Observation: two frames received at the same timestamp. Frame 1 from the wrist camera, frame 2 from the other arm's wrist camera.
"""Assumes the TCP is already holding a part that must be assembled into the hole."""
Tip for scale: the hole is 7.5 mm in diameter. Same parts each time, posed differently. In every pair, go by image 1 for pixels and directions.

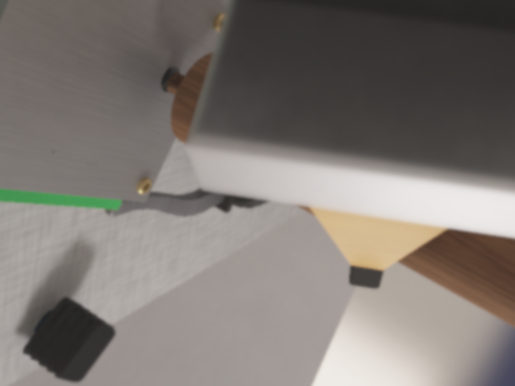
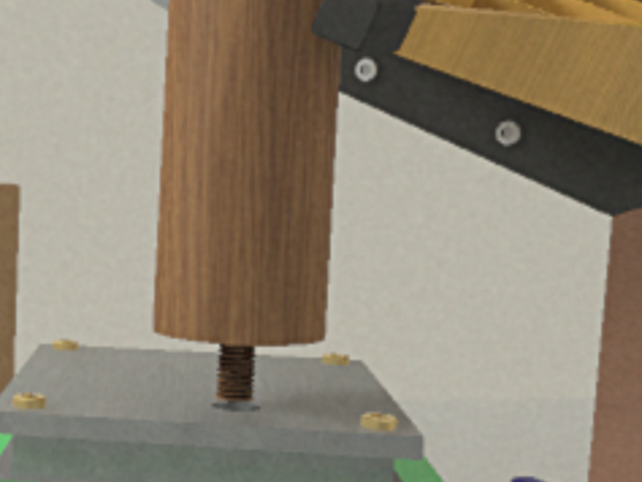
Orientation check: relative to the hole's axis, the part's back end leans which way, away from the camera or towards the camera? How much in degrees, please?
away, 0.1°
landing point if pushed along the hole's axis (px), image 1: (170,80)
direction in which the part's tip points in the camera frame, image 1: [-0.84, -0.48, 0.26]

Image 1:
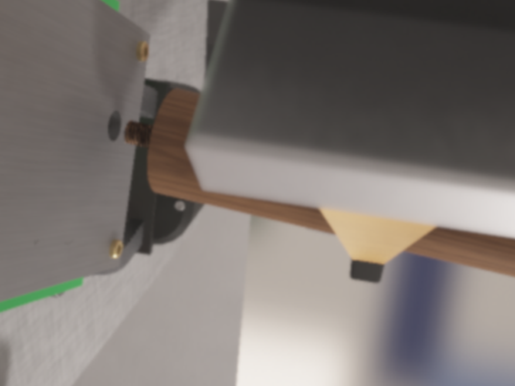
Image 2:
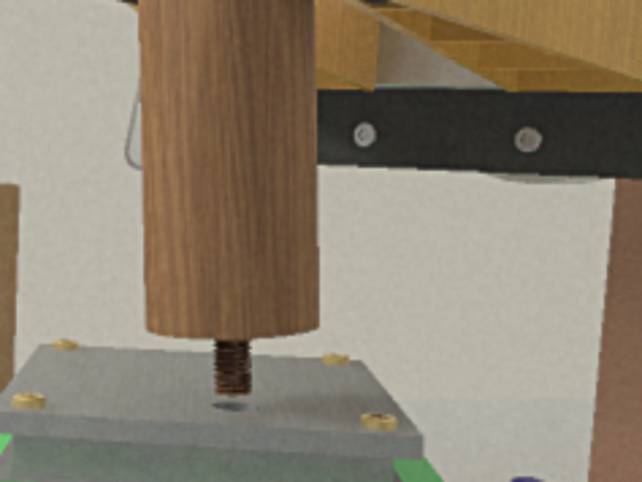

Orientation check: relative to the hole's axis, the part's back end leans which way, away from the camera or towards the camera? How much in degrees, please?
away, 1.1°
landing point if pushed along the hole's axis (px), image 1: (118,129)
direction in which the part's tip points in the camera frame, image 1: [-0.97, -0.24, 0.03]

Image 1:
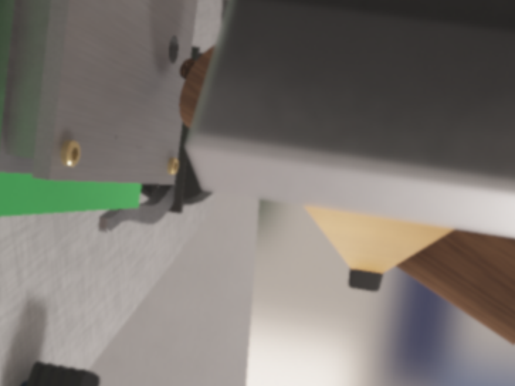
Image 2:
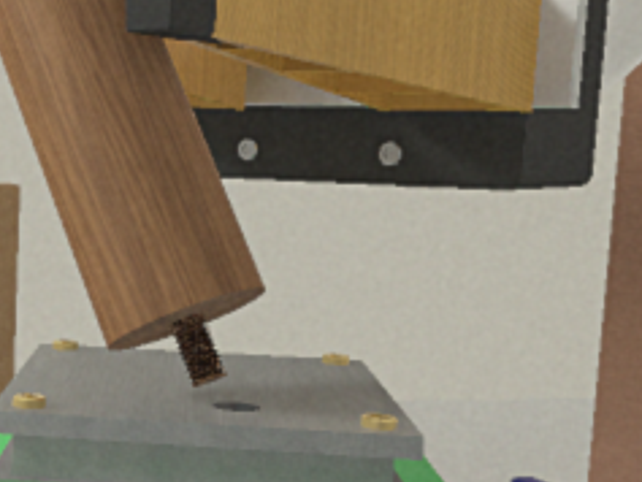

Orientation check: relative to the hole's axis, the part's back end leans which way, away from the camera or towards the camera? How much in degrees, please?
towards, 19.3°
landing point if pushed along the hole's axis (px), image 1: (172,65)
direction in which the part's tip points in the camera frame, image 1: [-0.79, -0.55, 0.28]

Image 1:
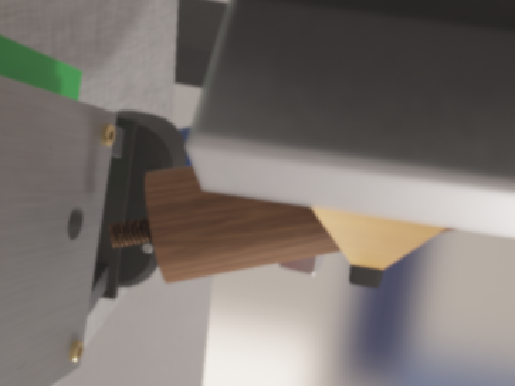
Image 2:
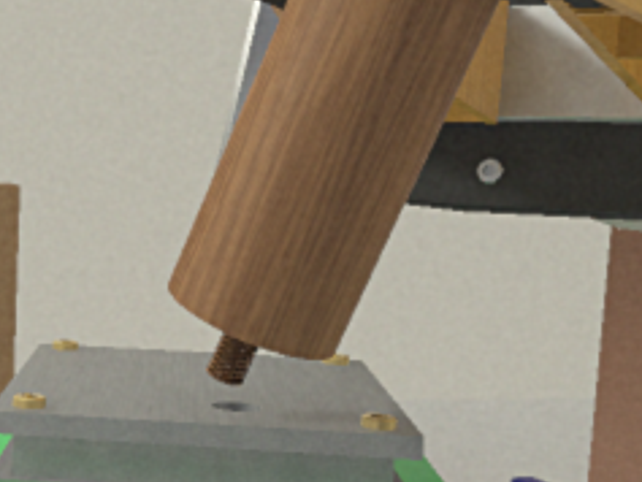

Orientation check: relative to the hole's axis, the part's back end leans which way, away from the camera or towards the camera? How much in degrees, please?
away, 8.0°
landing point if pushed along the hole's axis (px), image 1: (87,231)
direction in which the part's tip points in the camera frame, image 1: [-0.98, 0.17, -0.14]
